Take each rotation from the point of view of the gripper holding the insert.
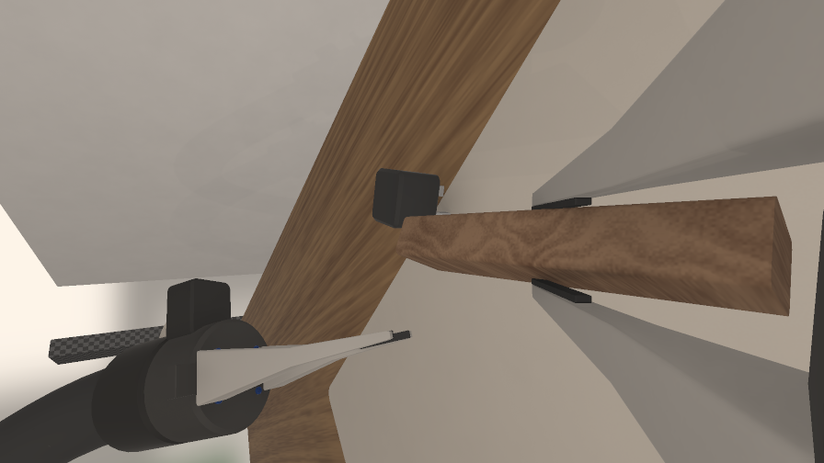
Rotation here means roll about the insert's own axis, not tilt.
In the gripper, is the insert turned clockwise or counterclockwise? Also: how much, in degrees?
20° clockwise
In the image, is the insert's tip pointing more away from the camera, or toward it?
Away
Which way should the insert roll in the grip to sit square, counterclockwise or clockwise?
Counterclockwise
